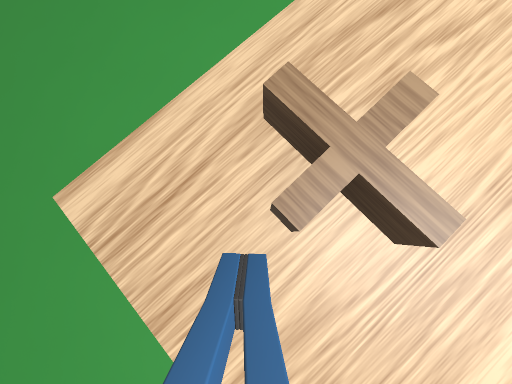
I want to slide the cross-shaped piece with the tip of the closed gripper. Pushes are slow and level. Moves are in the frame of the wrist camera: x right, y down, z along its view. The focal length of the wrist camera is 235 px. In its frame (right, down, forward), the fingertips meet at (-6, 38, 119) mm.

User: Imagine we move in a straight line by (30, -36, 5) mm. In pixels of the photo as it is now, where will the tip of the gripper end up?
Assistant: (302, 196)

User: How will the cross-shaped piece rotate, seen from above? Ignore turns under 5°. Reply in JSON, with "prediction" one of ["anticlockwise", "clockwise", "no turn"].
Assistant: {"prediction": "no turn"}

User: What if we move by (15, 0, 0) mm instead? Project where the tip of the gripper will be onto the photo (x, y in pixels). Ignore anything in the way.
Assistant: (274, 267)

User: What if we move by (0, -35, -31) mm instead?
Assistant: (240, 201)

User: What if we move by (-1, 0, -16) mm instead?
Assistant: (241, 279)

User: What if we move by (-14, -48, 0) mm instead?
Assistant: (217, 172)

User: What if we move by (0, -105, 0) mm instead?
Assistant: (244, 59)

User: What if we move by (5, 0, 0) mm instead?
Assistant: (254, 267)
